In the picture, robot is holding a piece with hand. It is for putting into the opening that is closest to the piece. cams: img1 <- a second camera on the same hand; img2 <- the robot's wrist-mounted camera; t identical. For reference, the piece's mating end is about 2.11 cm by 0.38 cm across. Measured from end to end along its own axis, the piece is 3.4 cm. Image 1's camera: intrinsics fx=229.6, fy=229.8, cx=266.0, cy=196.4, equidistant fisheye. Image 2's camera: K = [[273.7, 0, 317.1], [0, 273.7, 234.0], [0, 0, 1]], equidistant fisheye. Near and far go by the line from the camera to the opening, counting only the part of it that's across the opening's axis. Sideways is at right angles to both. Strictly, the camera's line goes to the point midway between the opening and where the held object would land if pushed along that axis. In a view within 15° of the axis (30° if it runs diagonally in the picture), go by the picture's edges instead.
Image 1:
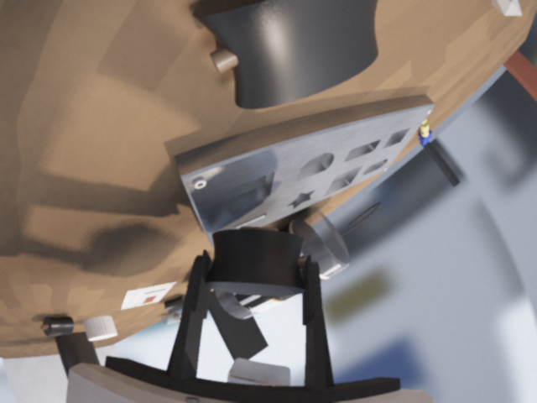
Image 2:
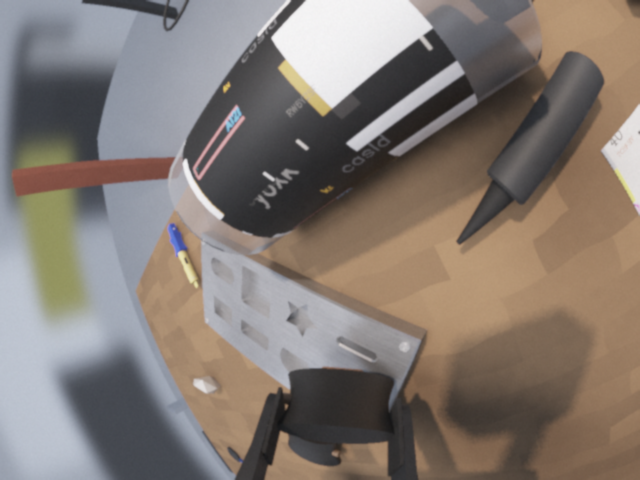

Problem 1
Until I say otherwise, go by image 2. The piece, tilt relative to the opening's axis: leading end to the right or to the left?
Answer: left
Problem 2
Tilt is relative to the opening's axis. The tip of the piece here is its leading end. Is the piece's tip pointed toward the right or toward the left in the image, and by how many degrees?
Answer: Toward the left, 32.1°
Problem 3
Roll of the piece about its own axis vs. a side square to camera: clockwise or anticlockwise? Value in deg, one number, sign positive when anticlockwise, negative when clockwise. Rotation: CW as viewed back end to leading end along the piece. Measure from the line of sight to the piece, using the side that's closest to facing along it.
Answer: -2.5
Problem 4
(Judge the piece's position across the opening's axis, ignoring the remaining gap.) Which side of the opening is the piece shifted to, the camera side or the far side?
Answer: The far side, 8.0 mm.
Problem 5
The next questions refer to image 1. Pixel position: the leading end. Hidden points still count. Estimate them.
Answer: (258, 228)
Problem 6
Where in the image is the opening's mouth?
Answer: (250, 221)
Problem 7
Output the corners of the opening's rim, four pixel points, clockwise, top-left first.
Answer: (233, 226), (267, 212), (266, 215), (233, 229)
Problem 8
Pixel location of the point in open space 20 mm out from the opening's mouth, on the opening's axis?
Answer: (265, 250)
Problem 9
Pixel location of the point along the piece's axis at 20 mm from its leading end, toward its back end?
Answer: (256, 262)
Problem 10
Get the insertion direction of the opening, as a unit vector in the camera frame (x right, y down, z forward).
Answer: [-0.45, -0.80, 0.40]
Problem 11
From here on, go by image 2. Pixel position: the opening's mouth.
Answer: (356, 349)
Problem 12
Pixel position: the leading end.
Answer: (342, 370)
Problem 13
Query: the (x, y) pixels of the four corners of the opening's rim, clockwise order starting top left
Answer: (338, 336), (376, 355), (374, 362), (337, 342)
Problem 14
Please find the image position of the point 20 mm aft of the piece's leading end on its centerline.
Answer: (339, 406)
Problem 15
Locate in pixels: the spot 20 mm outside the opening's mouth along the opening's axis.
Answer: (333, 370)
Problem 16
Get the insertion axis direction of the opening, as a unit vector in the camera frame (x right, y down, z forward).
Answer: [0.59, -0.16, 0.79]
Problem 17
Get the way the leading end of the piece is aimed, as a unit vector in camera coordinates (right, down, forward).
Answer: [0.13, -0.45, 0.88]
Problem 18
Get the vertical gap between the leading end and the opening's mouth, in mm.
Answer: 9.0
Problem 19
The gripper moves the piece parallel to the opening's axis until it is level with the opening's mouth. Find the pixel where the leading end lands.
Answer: (351, 360)
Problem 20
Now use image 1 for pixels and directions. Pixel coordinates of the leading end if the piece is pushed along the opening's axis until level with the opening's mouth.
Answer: (251, 214)
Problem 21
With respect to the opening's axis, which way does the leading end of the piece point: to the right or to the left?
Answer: right
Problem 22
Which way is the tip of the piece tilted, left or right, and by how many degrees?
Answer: Right, 26.9 degrees
